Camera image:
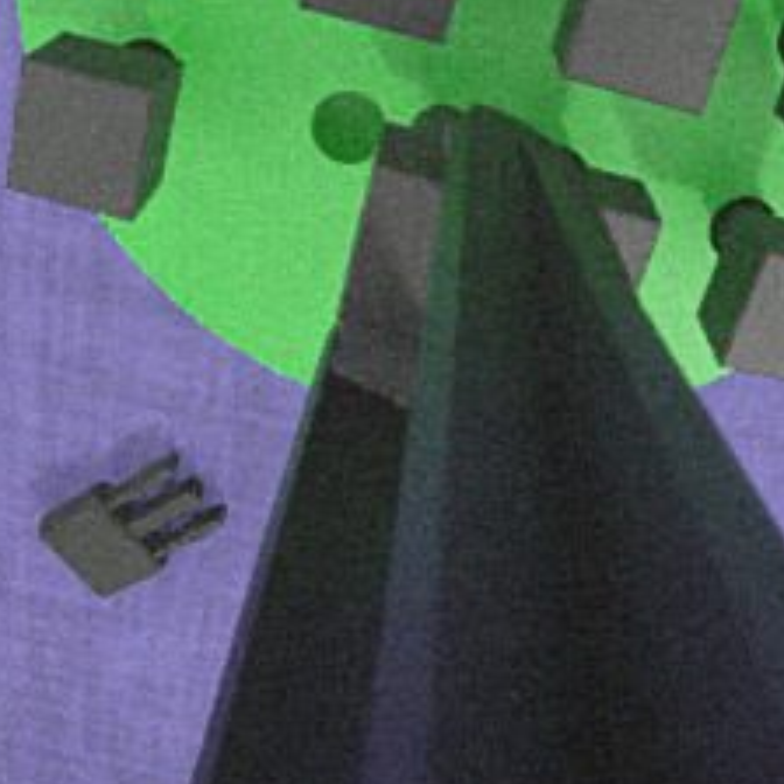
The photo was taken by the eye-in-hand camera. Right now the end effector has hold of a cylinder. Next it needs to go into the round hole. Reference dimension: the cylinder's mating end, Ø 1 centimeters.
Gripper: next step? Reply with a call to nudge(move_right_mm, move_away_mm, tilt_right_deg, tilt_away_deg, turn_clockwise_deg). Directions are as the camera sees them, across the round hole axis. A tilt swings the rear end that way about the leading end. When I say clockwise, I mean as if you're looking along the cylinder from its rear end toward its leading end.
nudge(-14.3, 4.9, 0, 0, 0)
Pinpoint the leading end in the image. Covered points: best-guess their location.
(442, 134)
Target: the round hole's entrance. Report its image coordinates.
(348, 128)
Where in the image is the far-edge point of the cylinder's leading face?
(437, 159)
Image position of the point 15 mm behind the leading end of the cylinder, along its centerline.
(441, 168)
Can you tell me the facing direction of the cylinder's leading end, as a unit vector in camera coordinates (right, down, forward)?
[-0.03, -0.33, 0.94]
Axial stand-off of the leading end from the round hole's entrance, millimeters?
10.0 mm
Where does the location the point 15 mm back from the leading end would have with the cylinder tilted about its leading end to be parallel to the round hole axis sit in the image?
(441, 168)
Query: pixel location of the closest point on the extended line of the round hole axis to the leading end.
(342, 148)
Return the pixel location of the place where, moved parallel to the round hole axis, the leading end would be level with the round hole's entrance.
(443, 114)
